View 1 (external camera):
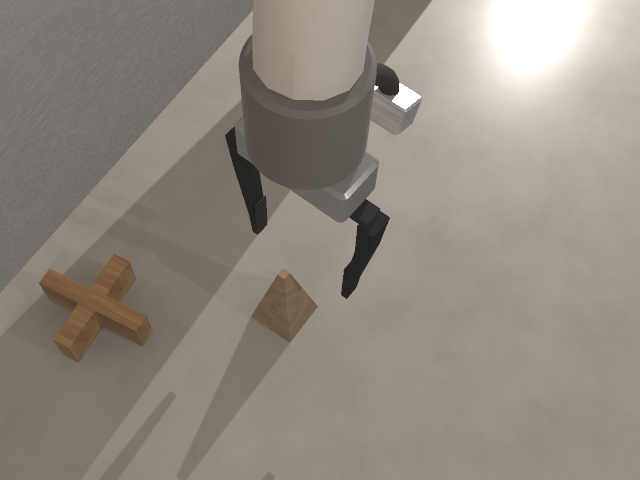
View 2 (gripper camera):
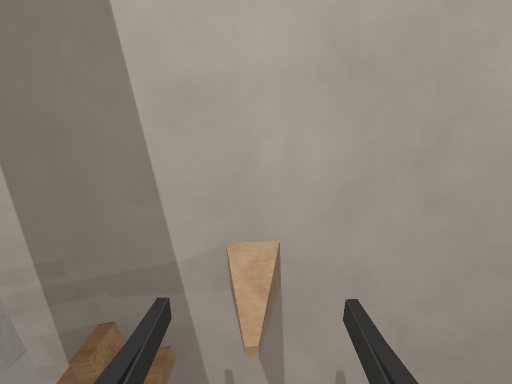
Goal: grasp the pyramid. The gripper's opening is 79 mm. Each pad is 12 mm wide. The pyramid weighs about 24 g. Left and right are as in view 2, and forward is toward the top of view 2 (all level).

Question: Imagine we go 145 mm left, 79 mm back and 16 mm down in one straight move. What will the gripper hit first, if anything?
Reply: The pyramid
